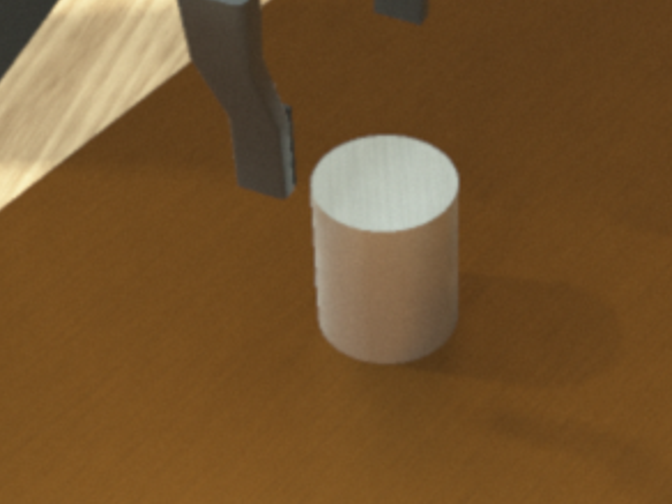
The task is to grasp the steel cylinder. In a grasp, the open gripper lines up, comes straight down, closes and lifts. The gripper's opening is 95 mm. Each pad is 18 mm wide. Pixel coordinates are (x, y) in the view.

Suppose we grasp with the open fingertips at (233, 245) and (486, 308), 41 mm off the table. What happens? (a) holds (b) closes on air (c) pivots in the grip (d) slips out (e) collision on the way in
d
